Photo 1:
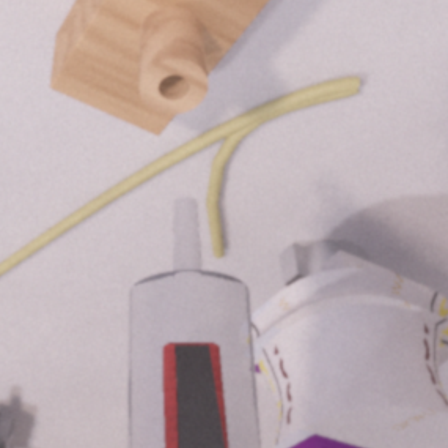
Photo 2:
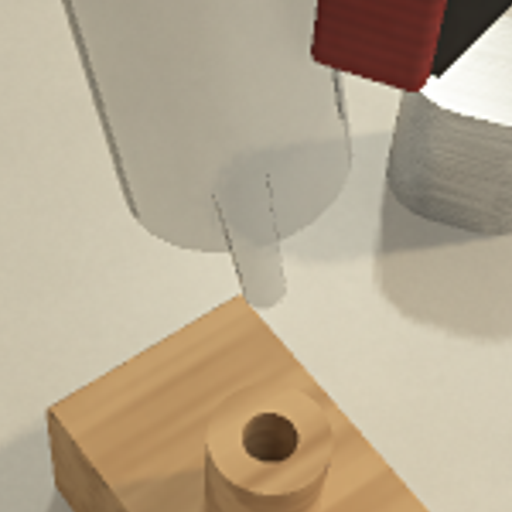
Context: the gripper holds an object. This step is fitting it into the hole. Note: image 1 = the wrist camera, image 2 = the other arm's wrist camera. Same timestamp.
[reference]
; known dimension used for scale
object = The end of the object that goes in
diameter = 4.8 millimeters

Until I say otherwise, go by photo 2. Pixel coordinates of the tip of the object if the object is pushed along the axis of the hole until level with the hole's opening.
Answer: (247, 438)
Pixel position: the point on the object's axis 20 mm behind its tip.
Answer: (229, 135)
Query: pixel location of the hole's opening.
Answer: (269, 437)
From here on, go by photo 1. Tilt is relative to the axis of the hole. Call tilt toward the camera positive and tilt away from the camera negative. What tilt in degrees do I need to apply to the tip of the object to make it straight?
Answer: -13°
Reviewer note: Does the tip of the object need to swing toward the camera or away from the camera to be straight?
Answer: The tip needs to swing 13° away from the camera.
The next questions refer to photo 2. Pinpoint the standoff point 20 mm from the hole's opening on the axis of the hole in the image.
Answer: (283, 338)
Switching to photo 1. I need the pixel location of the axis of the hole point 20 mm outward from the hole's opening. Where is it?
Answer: (178, 160)
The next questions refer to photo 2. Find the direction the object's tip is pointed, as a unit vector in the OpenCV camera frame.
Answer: [0.20, 0.59, 0.79]
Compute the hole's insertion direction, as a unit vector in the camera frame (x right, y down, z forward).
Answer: [0.00, 0.51, 0.86]
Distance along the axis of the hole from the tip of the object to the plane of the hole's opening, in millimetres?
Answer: 28.0 mm
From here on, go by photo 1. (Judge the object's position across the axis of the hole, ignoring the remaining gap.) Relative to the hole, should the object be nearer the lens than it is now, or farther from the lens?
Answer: Nearer
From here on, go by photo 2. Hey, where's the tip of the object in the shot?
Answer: (264, 291)
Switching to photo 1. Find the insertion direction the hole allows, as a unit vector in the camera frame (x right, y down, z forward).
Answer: [0.03, -0.76, 0.65]
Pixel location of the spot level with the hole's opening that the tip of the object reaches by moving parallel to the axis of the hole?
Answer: (178, 96)
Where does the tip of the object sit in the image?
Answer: (185, 202)
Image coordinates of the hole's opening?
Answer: (173, 87)
